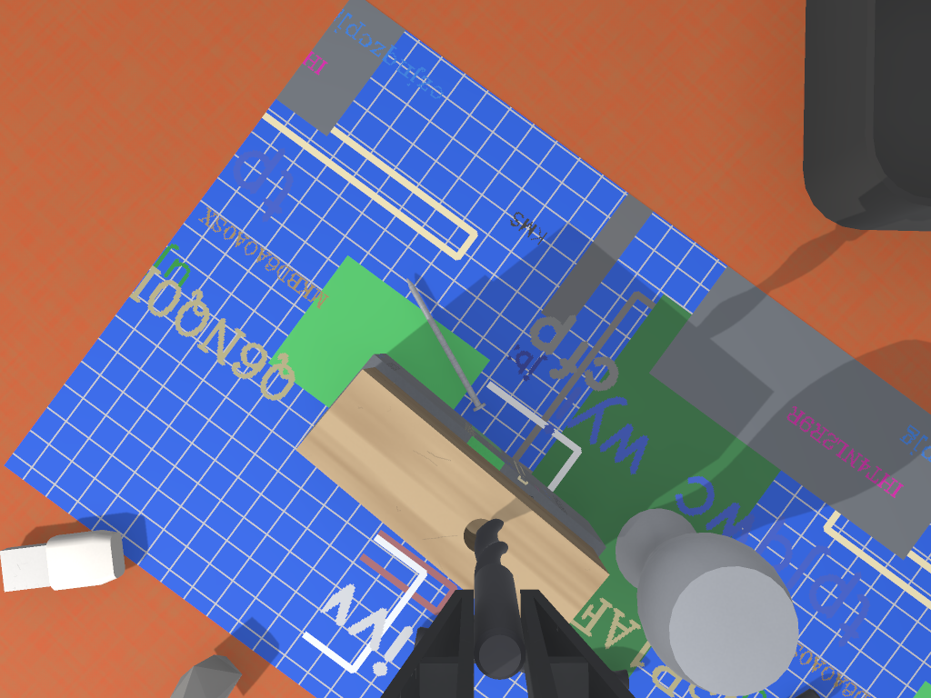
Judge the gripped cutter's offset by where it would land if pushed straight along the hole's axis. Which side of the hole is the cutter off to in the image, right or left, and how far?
Right, 2.5 mm

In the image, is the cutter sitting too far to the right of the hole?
Yes

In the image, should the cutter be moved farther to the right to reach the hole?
No

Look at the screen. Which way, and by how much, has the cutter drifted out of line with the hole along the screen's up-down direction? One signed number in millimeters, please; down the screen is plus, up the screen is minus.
-2.9 mm
